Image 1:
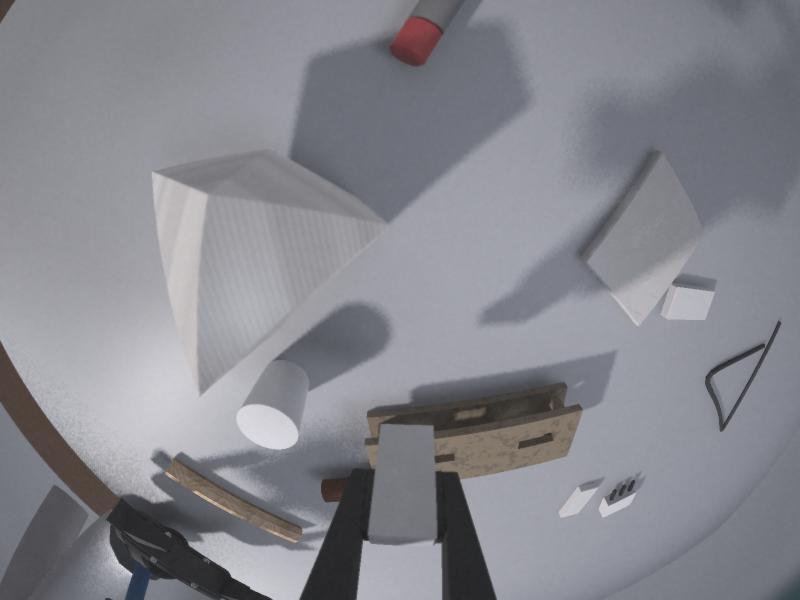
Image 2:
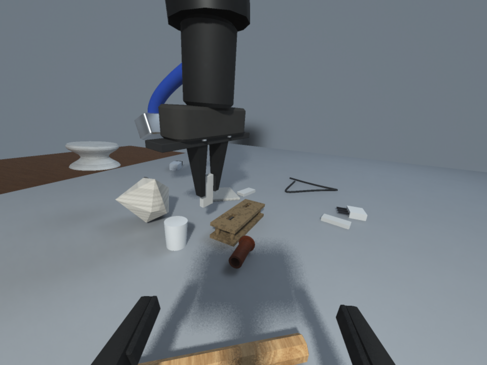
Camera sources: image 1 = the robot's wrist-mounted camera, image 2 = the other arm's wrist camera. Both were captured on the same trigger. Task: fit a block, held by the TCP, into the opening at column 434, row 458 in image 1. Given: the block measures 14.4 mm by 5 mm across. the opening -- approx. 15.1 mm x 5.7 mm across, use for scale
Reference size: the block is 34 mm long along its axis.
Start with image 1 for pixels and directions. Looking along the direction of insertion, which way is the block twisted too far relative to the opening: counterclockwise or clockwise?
clockwise
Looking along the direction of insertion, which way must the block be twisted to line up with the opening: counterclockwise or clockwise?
counterclockwise
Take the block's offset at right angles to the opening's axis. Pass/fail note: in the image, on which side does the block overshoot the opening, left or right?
Left
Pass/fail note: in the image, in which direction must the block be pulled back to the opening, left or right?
Right
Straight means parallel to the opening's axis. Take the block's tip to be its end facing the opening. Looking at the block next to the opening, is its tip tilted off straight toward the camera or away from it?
Its tip is tilted off toward the camera.
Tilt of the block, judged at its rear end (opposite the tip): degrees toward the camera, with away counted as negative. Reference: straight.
-2.0°
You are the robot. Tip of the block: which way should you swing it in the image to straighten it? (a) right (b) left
b
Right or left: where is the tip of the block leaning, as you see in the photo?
right
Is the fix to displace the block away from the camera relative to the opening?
Yes
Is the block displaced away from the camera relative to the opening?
No
